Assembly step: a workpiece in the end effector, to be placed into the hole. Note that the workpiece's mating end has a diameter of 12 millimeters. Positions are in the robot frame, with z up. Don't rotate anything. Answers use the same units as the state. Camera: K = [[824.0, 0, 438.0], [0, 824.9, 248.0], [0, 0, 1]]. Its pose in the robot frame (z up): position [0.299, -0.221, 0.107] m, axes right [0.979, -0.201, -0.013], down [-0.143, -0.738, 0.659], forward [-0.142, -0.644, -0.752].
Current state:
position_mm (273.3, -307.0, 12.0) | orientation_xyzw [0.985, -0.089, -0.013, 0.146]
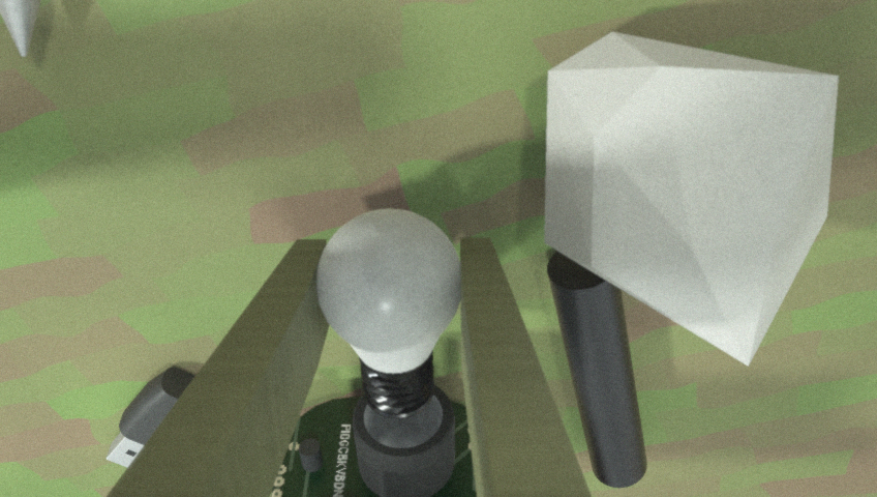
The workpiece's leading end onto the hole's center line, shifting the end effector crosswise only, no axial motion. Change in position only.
(0.4, -0.1, 0.4)
